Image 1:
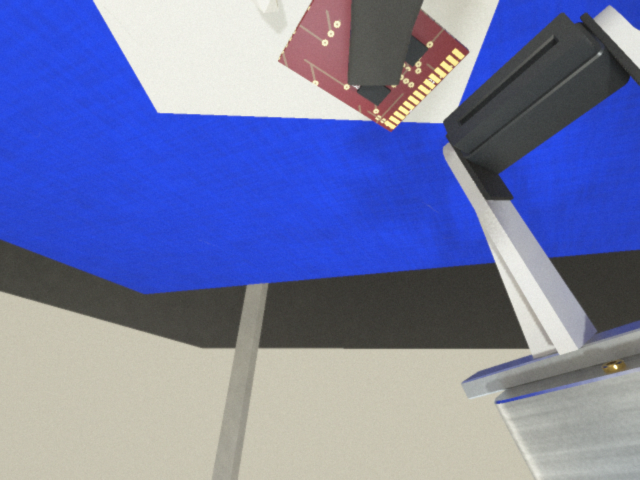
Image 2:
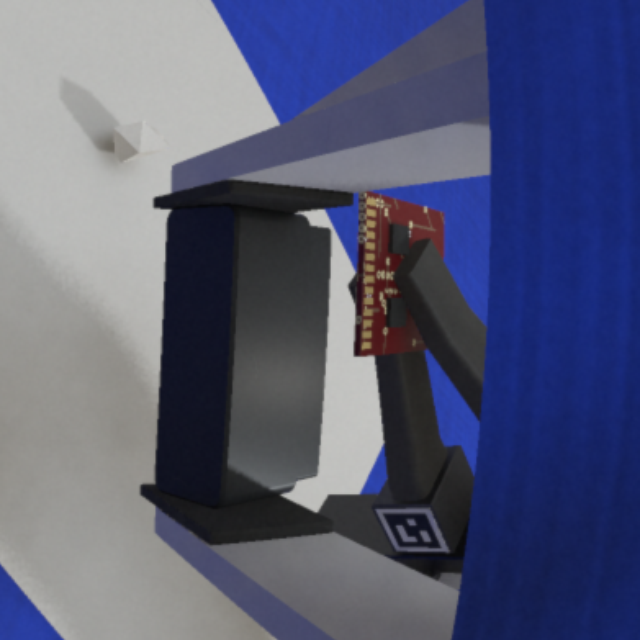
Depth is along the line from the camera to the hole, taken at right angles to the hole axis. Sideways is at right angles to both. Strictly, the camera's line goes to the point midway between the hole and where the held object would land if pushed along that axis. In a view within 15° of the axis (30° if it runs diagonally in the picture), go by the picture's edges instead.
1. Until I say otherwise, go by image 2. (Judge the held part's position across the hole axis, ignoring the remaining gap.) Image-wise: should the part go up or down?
Down

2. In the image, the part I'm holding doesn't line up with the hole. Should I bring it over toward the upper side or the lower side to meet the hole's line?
lower

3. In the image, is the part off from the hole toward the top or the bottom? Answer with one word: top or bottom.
top

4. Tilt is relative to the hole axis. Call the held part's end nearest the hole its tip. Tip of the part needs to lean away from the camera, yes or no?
Yes

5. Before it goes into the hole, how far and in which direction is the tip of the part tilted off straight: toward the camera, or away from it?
7° toward the camera

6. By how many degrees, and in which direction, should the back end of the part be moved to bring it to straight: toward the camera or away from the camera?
7°, toward the camera
